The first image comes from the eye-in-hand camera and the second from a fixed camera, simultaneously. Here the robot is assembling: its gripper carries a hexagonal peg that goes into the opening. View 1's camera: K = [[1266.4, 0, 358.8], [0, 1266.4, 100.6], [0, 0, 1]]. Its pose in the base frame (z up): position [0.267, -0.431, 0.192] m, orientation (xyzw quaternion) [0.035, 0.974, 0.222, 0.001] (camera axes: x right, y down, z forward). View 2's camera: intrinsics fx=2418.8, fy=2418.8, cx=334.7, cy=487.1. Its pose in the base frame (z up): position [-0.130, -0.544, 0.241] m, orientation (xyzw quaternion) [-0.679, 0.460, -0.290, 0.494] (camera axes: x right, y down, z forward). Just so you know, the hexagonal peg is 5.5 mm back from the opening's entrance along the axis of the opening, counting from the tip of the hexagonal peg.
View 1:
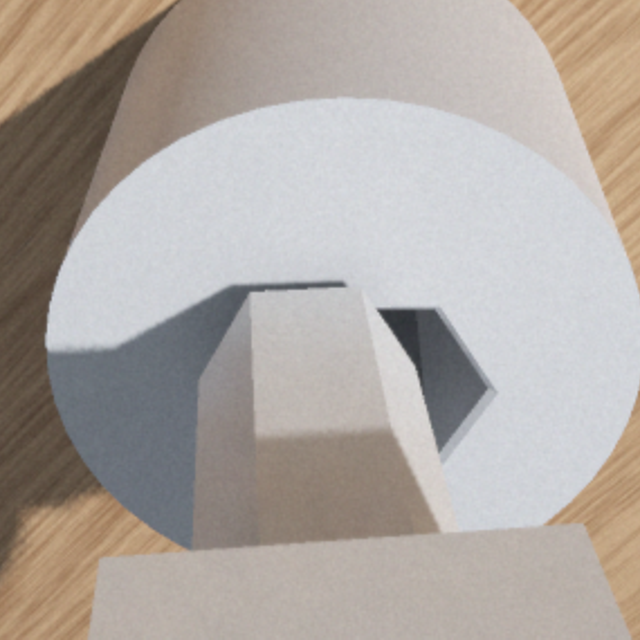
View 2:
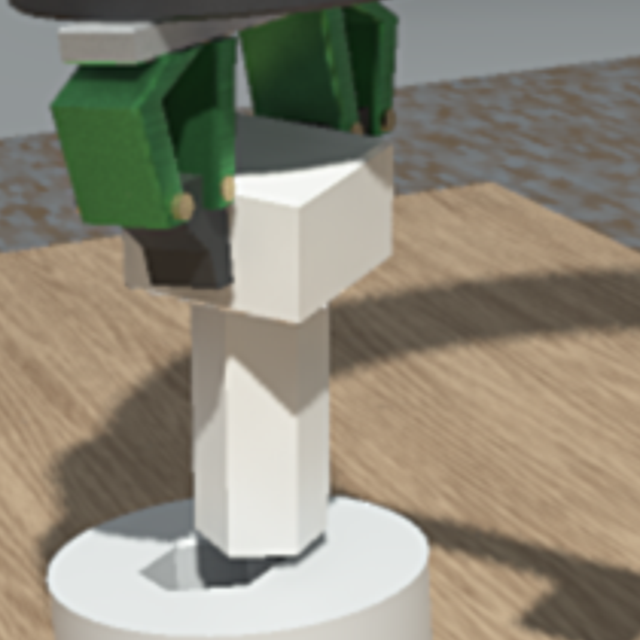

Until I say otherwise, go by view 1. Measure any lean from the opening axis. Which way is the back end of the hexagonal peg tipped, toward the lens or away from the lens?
Toward the lens
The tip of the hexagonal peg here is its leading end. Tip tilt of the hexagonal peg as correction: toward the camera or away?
As correction, the tip should be tilted 7° toward the camera.
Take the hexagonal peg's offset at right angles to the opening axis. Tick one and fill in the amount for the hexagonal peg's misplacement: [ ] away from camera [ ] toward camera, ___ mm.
Toward camera, 7.8 mm
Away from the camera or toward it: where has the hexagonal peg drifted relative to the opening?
Toward it
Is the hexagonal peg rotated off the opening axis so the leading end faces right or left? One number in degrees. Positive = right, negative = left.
-5
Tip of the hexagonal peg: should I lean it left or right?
Right.
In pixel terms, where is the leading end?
(307, 373)
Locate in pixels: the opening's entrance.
(376, 394)
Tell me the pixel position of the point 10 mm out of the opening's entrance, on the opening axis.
(379, 446)
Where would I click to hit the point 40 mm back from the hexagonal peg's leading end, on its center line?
(332, 593)
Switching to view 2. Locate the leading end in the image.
(261, 527)
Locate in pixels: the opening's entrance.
(208, 563)
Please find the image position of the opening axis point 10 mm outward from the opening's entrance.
(205, 517)
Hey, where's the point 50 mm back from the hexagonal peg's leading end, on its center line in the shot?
(260, 300)
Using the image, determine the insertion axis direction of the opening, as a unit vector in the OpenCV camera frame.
[0.06, 0.94, 0.34]
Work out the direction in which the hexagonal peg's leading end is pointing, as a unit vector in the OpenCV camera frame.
[-0.01, 0.89, 0.46]
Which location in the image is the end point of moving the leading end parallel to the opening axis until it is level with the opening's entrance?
(263, 552)
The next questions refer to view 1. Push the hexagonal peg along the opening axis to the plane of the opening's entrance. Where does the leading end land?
(308, 346)
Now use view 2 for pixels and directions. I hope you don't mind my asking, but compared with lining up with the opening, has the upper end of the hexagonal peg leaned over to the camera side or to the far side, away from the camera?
Camera side
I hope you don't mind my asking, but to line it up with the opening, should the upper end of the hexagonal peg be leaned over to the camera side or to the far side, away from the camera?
Far side
